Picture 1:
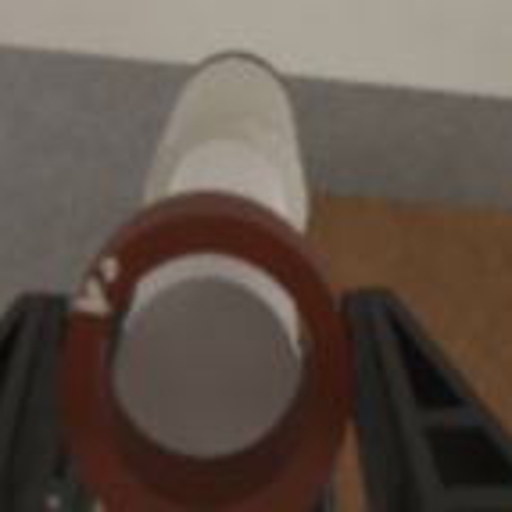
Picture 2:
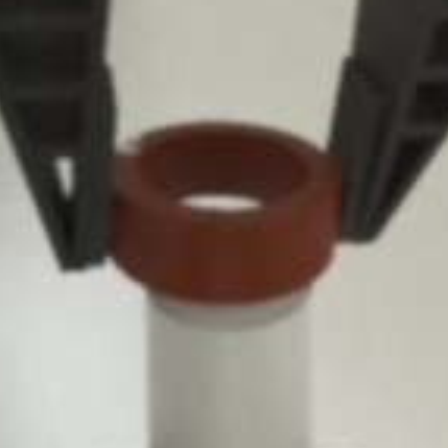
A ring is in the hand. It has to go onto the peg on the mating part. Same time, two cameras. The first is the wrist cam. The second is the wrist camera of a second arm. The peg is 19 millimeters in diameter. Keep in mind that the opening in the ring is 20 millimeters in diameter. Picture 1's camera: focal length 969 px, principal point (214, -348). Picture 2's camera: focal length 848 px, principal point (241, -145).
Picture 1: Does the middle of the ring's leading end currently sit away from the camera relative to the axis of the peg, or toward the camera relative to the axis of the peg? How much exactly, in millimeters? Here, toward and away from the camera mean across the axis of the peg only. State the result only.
toward, 4.6 mm

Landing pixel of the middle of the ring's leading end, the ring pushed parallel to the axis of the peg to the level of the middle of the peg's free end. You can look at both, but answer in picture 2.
(220, 254)

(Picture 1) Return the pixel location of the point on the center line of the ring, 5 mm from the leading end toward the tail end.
(206, 360)

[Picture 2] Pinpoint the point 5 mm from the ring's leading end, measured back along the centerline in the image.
(221, 196)

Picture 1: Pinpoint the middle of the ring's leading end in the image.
(206, 338)

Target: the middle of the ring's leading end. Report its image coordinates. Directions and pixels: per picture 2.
(220, 238)

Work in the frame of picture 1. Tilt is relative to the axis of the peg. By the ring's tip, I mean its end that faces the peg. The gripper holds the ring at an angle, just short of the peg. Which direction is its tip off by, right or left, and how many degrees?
Left, 2.9 degrees

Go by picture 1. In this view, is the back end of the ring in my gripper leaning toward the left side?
No

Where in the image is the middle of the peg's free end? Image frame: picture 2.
(229, 277)

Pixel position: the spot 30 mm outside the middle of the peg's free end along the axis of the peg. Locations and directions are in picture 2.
(227, 14)

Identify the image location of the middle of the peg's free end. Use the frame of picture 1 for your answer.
(207, 382)

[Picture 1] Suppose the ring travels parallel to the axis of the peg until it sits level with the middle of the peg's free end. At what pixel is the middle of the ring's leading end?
(207, 329)

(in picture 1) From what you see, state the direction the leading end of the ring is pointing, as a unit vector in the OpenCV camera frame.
[-0.01, 0.26, 0.97]

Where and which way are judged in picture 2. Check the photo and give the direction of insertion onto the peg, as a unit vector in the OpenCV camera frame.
[0.01, 1.00, 0.09]

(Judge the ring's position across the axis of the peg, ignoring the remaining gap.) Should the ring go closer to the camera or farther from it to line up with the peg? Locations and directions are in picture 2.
Closer

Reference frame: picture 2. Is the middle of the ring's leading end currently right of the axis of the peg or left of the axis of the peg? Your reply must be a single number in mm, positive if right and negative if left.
-1.0

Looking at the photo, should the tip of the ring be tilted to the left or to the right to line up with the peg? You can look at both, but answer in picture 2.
To the right.

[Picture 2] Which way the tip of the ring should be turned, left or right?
It should be turned to the right.
